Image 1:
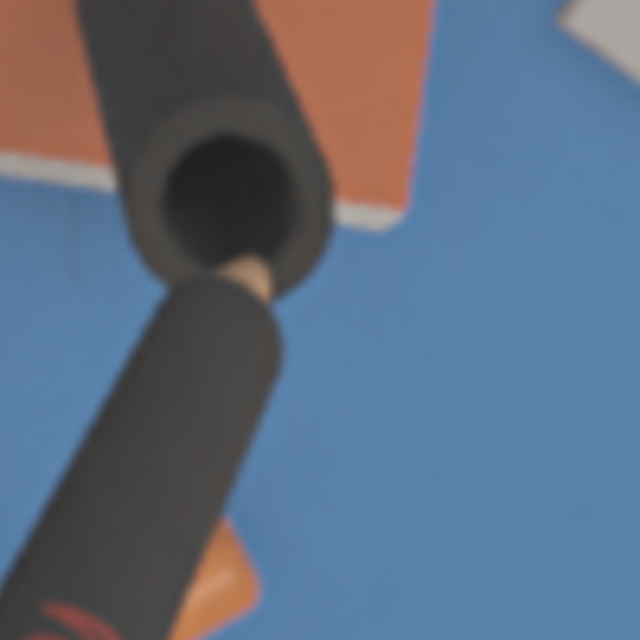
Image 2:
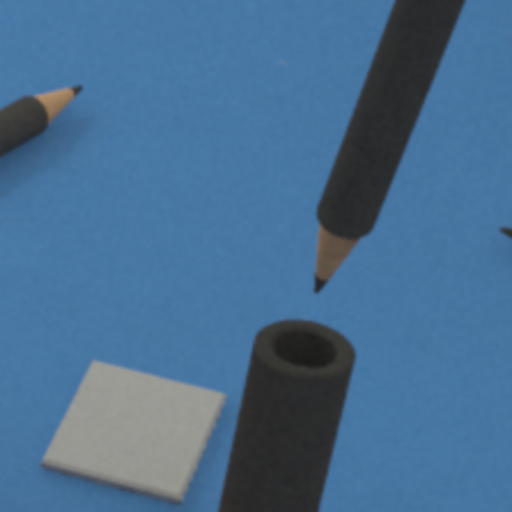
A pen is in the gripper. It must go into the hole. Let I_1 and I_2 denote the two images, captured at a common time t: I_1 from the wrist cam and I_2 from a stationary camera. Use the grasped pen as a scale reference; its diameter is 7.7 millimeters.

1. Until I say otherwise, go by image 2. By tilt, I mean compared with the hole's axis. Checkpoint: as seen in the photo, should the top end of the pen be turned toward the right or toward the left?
left

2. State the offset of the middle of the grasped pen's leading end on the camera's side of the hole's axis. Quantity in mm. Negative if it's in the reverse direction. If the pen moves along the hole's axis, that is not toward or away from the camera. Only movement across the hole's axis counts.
-0.6

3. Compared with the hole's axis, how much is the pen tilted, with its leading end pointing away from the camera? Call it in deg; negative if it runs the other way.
15
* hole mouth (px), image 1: (230, 206)
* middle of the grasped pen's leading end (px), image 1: (257, 259)
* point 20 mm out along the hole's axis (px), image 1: (273, 332)
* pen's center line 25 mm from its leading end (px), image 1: (185, 407)
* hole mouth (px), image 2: (305, 346)
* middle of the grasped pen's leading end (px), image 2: (316, 291)
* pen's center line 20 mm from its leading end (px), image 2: (356, 190)
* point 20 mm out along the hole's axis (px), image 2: (333, 220)
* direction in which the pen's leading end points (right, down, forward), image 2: [-0.05, 0.54, 0.84]
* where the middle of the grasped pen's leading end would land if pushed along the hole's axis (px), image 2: (304, 343)
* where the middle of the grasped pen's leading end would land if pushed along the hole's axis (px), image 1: (240, 209)
